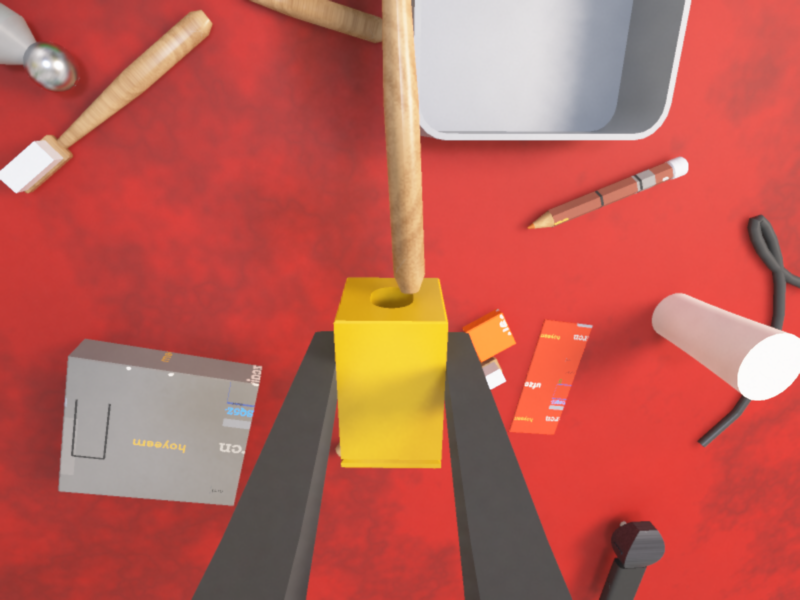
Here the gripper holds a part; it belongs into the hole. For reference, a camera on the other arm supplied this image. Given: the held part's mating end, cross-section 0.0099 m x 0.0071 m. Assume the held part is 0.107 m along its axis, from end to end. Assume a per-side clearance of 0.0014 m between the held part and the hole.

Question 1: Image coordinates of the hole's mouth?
(392, 297)
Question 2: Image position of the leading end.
(409, 289)
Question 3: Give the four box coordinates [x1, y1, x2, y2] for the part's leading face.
[400, 285, 419, 293]
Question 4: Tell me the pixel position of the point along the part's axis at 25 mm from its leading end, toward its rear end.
(404, 178)
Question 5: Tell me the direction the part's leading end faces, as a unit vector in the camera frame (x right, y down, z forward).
[0.05, 0.93, 0.35]
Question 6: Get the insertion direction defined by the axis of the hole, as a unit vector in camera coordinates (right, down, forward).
[0.00, 0.92, 0.40]
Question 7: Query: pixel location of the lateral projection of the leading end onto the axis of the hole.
(392, 291)
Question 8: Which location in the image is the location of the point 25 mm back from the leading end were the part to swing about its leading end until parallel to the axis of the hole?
(411, 179)
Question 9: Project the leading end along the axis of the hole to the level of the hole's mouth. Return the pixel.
(409, 295)
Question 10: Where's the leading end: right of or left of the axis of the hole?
right
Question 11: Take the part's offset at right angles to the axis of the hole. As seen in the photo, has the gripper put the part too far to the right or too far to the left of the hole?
It has put it too far to the right.
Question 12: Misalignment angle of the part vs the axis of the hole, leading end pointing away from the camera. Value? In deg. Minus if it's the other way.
-3
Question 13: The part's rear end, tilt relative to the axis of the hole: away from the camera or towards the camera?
away
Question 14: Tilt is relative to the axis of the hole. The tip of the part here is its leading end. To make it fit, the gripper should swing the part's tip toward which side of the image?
Left
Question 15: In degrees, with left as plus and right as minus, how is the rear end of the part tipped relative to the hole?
+3°
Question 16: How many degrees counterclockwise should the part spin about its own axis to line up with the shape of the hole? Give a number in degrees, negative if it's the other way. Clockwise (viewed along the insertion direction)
0
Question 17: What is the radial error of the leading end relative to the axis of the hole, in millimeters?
4.3
